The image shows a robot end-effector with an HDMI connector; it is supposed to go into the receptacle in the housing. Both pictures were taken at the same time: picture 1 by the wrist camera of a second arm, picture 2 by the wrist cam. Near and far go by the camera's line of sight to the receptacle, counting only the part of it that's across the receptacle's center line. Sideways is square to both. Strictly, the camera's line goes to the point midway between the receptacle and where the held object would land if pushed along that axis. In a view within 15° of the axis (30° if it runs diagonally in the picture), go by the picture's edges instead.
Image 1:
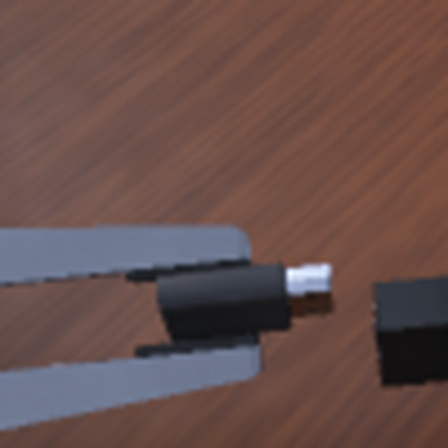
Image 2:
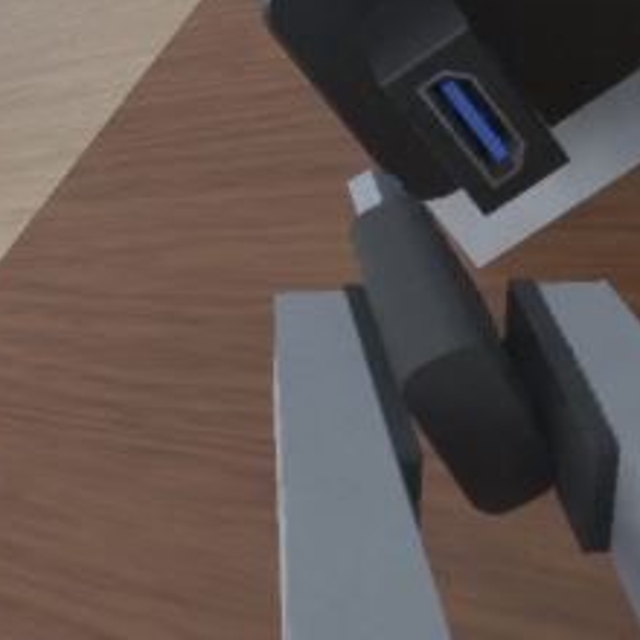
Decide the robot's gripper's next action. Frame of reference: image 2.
Roll the HDMI connector 6 degrees anticlockwise, as seen from its rear end. Move the HDMI connector 11.9 mm to the right and 2.1 mm toward the viewer. Then slide it straight in.
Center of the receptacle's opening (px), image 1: (377, 337)
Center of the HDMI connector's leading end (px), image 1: (332, 292)
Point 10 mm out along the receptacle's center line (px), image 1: (327, 342)
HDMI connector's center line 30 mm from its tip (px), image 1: (186, 307)
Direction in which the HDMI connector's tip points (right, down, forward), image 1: [0.99, -0.10, 0.00]
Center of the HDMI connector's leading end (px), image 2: (398, 221)
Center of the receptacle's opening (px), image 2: (477, 124)
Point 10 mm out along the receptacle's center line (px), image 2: (501, 168)
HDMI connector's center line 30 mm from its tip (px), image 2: (468, 399)
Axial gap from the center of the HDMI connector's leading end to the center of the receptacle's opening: 8.0 mm
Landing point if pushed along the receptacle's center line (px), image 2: (383, 184)
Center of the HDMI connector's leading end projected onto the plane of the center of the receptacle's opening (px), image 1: (370, 288)
